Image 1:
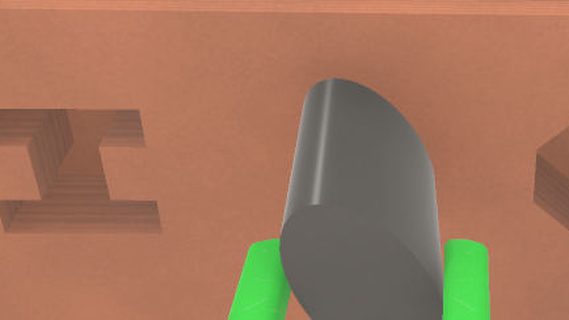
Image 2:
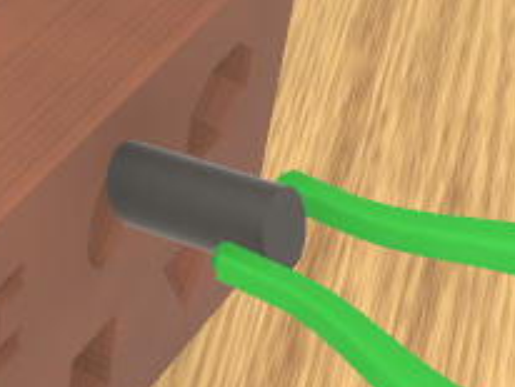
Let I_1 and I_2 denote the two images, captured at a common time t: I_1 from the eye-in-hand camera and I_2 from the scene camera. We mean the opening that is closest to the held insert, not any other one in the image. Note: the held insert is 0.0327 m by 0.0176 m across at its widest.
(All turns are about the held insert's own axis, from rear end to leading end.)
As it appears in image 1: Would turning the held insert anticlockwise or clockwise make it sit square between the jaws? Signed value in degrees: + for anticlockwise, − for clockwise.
-32

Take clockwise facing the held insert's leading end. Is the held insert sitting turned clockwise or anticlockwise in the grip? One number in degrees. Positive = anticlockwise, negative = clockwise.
-32

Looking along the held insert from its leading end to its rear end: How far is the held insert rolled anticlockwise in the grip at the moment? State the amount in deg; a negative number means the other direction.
-32
